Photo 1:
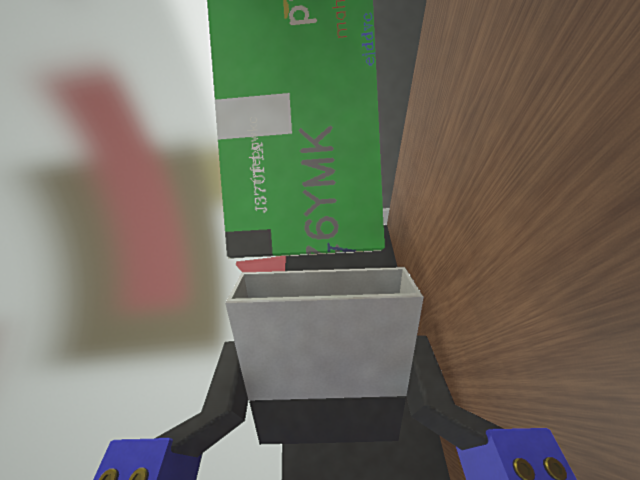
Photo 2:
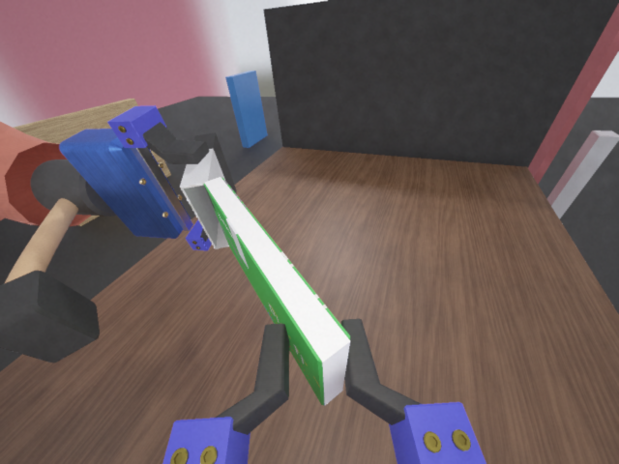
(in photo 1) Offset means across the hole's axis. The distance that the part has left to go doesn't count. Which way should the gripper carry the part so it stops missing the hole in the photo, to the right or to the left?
It should carry it to the right.
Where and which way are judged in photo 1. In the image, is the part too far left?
Yes
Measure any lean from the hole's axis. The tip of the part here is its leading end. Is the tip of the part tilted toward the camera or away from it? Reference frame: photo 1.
toward
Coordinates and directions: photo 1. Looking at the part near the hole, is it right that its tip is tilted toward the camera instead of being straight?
Yes
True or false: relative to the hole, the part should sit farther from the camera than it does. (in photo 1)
False
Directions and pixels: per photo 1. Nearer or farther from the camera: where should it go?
nearer
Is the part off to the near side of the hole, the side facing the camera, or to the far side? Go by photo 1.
far
